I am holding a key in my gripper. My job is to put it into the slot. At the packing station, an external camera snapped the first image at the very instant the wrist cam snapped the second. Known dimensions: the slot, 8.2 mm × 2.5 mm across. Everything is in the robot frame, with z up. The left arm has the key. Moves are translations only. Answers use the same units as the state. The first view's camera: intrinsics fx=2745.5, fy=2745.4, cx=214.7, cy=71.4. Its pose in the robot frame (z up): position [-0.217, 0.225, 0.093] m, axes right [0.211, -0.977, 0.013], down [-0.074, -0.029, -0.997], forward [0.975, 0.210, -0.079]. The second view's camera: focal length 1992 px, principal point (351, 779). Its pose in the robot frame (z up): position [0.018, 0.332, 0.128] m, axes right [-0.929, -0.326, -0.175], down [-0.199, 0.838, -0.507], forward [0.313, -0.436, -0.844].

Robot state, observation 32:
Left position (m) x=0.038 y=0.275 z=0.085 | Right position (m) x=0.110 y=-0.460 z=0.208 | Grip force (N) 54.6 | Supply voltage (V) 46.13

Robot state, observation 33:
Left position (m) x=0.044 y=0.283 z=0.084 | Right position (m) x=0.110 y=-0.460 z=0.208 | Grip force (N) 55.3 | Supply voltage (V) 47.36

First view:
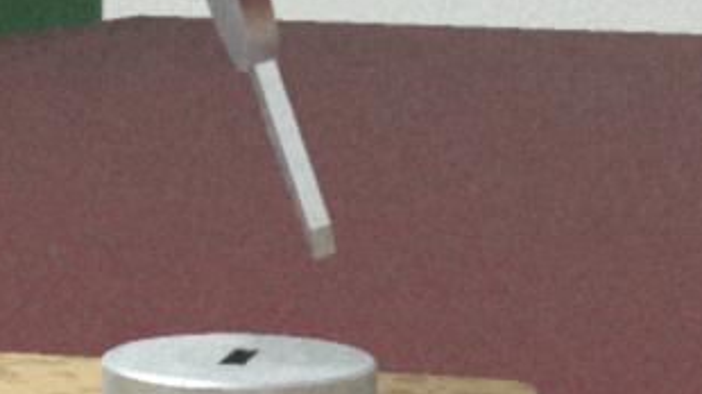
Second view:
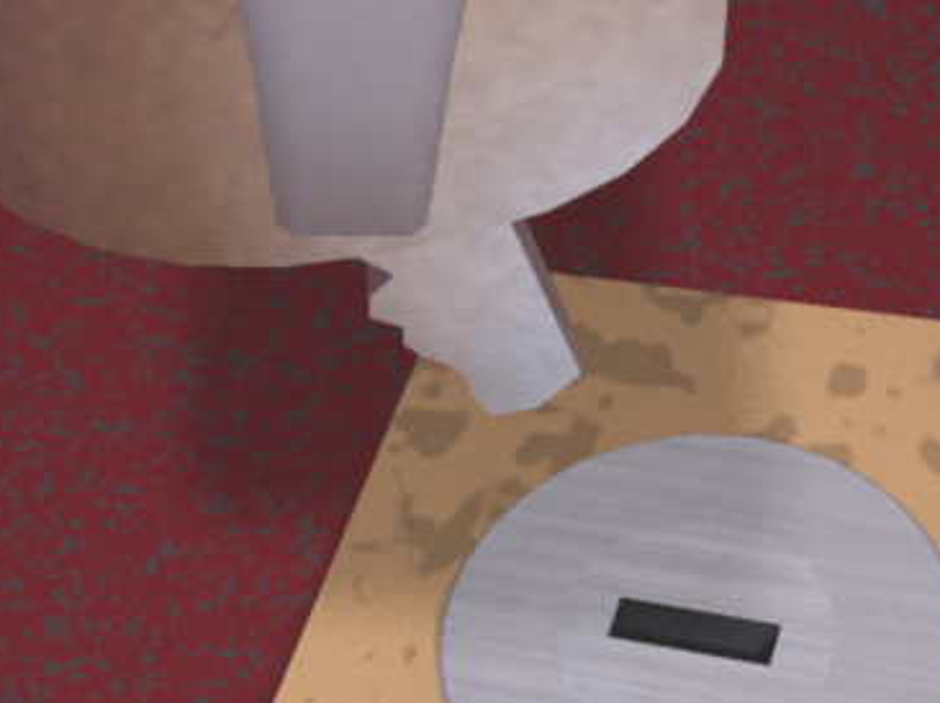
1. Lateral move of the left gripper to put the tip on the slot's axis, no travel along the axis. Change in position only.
x=-0.010 y=0.006 z=0.000

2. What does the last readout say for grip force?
55.3 N

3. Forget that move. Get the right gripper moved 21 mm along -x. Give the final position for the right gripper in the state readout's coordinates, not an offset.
x=0.089 y=-0.460 z=0.208

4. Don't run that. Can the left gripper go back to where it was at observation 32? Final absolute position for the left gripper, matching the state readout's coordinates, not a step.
x=0.038 y=0.275 z=0.085
